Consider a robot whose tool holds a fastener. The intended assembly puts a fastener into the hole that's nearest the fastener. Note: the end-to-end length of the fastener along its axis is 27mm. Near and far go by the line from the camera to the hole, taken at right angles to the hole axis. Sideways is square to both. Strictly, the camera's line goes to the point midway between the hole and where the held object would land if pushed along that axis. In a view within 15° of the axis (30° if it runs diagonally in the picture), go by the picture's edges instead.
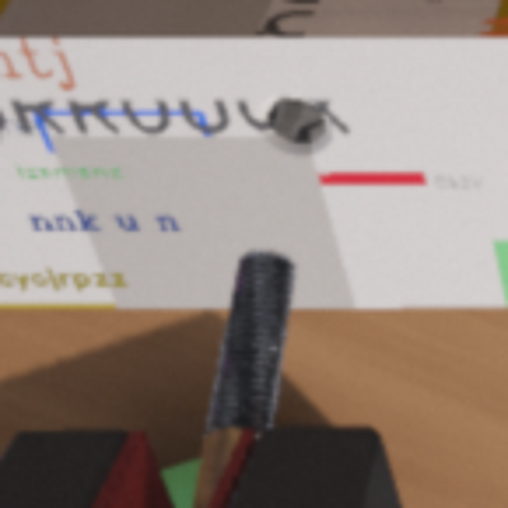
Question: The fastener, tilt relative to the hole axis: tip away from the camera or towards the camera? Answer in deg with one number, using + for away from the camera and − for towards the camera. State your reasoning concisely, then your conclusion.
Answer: Tip at (268, 265)
10 mm back along its center line: (246, 386)
If it were straight, that would be at (228, 364)
The difference has a component of 17.7 px away from the camera
At about 10.4 px/mm, that's 17.7 / 10.4 = 1.7 mm
Its rear end leans asin(1.7 / 10) = 10° that way, so its tip points towards the camera
Answer: -10
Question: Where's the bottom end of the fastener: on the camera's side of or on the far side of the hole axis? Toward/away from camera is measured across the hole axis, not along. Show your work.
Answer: Tip at (268, 265), hole at (294, 125)
Gap along the axis ≈ 18.0 mm
Pushed straight in, it lands at (328, 111)
Its miss has a component of 26.2 px towards the camera
Scale that way ≈ 10.05 px/mm
Offset = 26.2 / 10.05 = 2.6 mm
Answer: Camera's side
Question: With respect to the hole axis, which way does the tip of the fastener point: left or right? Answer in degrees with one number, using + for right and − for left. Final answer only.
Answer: -9
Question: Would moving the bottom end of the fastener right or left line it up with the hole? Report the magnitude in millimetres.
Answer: 1.9 mm left
